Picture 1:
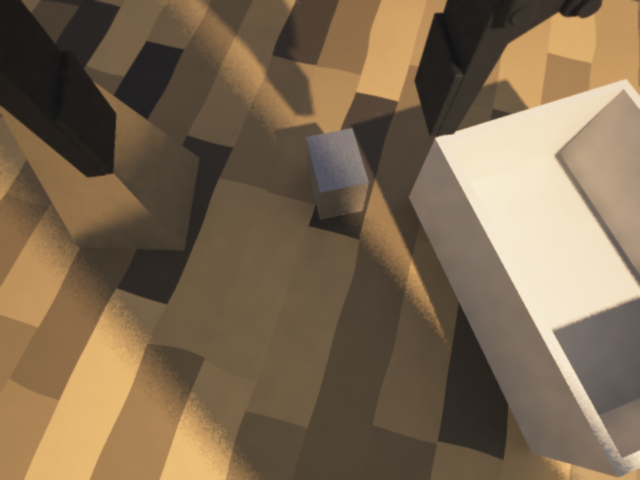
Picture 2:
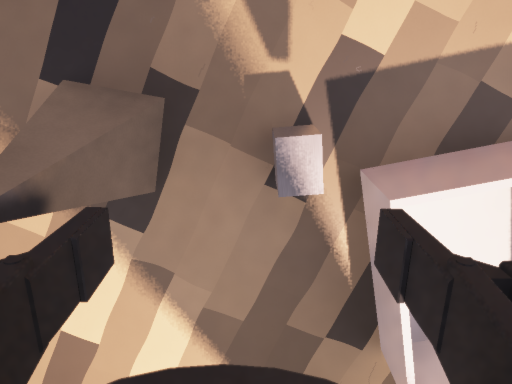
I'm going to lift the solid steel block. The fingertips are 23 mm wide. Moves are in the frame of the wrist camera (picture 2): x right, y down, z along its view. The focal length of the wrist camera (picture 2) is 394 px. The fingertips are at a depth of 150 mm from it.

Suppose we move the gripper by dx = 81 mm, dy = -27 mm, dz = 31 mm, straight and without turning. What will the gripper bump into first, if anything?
The tray

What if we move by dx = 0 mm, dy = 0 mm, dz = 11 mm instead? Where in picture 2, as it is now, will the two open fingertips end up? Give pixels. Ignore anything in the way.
[121, 232] and [368, 233]

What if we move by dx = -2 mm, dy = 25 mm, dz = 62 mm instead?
[149, 269] and [336, 270]

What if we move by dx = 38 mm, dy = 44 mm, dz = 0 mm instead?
[210, 349] and [474, 350]
